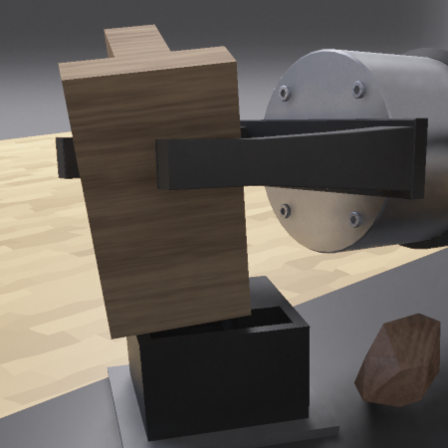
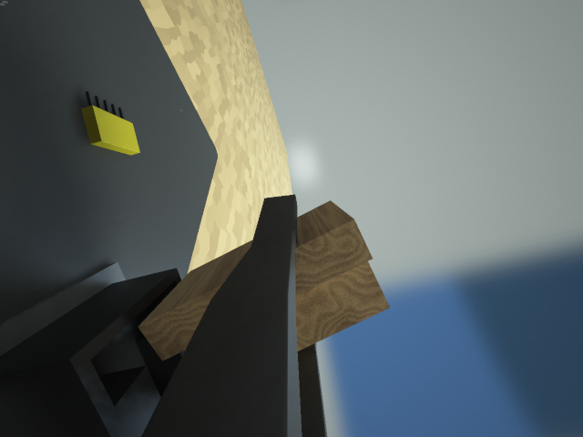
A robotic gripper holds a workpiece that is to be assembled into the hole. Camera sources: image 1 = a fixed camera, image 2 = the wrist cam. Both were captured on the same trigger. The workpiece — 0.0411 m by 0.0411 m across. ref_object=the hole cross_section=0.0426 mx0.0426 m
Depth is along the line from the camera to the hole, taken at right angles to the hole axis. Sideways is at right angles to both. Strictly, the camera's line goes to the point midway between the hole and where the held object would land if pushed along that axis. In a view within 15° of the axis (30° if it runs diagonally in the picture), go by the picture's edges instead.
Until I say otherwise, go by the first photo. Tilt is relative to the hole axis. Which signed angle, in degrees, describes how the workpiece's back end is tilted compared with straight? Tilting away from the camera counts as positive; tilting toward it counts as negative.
-13°
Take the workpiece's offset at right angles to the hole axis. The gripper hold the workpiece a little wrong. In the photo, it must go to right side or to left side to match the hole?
Right side
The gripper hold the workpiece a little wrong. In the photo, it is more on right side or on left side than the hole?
Left side
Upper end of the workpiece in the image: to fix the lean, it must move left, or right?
right
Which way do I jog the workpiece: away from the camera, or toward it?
away
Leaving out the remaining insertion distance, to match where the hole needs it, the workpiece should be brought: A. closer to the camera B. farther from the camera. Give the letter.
B
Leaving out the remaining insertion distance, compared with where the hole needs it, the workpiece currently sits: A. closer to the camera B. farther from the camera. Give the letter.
A
